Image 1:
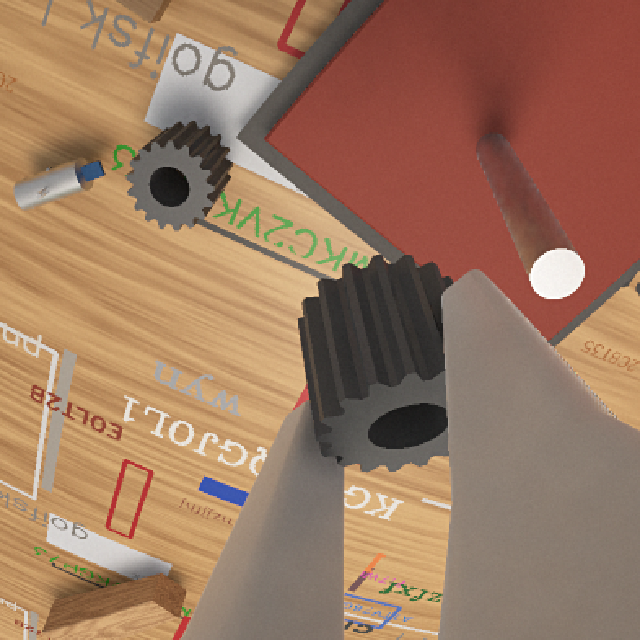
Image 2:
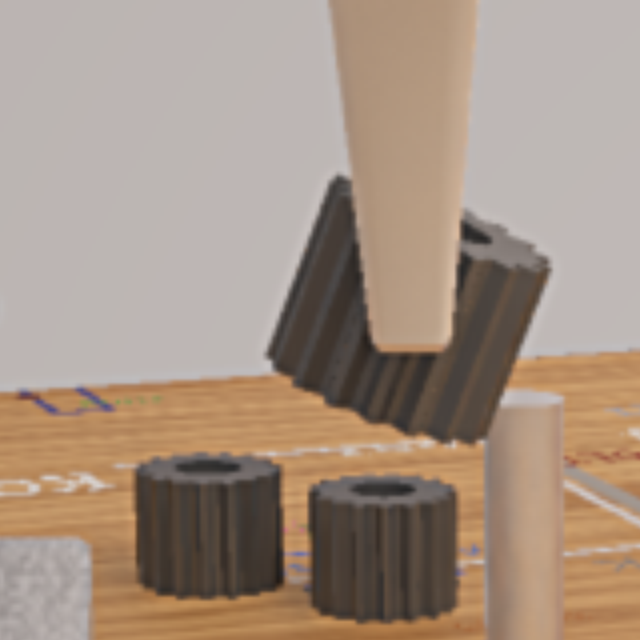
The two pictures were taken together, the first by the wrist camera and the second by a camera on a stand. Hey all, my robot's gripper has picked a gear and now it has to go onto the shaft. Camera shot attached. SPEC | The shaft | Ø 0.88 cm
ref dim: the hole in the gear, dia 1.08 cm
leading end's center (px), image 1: (378, 314)
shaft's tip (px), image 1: (557, 274)
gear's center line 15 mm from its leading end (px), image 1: (401, 397)
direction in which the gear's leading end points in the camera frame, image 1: [-0.24, -0.64, 0.73]
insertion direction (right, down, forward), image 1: [-0.04, -0.40, 0.92]
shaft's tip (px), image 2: (523, 398)
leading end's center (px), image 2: (376, 396)
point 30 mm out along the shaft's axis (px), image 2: (521, 127)
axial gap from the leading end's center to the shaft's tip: 5 mm
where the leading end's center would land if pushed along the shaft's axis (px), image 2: (377, 442)
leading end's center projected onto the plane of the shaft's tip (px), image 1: (379, 297)

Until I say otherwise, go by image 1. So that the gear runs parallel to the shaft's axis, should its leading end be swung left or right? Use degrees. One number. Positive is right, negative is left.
7.2

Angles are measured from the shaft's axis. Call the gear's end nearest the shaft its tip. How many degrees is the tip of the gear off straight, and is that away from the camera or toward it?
19.6°, toward the camera
